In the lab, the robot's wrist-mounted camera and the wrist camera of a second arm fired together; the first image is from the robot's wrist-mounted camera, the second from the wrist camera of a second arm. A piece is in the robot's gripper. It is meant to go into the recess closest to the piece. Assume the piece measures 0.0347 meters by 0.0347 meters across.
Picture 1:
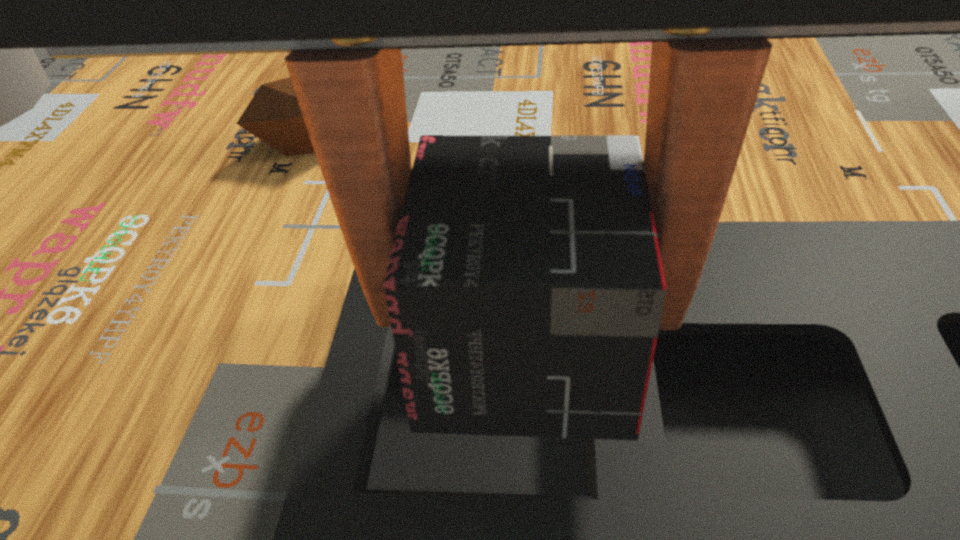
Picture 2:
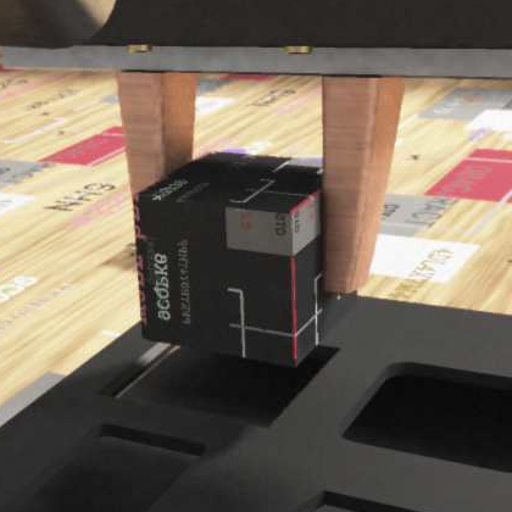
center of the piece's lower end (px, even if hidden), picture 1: (525, 352)
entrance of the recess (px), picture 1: (481, 396)
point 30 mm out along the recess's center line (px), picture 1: (469, 278)
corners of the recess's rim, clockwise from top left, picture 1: (397, 321), (579, 323), (588, 491), (362, 484)
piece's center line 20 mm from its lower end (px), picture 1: (525, 265)
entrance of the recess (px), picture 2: (220, 370)
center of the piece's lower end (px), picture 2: (251, 322)
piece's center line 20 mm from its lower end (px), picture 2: (248, 235)
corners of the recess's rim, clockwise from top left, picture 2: (105, 391), (184, 326), (332, 349), (264, 423)
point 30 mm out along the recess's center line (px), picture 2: (212, 244)
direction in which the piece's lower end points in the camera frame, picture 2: [0.08, 0.95, 0.30]
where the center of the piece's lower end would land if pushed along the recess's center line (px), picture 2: (254, 377)
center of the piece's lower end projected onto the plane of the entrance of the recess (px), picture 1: (526, 399)
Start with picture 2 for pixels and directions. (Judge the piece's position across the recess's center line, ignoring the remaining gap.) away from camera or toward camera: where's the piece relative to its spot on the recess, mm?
toward camera, 4.4 mm
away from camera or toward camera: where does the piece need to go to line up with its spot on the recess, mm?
away from camera, 4.4 mm
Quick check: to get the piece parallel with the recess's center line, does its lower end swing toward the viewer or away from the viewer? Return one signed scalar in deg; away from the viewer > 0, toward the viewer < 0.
-1
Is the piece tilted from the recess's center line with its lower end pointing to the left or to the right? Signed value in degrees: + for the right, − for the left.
-1
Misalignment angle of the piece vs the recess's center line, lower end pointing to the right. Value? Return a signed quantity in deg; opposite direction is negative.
-1
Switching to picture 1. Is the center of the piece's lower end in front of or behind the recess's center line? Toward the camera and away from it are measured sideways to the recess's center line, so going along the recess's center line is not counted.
in front
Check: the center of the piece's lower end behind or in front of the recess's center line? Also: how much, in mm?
1.4 mm in front
